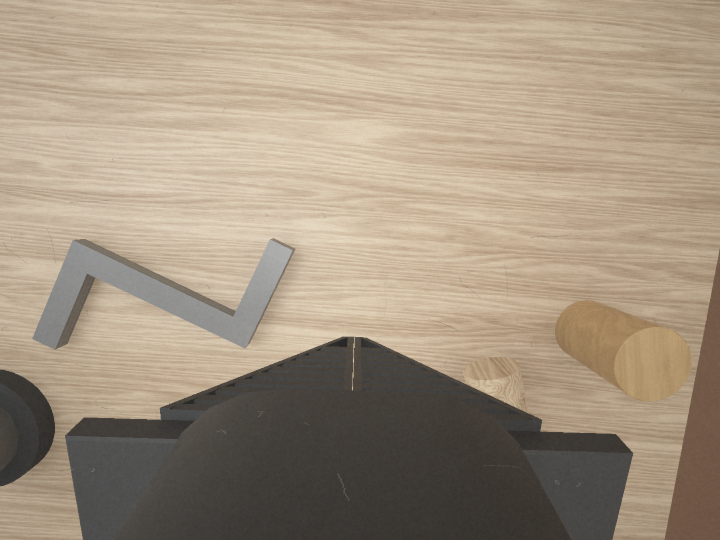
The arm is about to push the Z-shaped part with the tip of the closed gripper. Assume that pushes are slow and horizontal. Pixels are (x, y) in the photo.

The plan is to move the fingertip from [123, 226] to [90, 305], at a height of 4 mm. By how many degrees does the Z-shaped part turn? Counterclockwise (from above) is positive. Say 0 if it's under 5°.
27
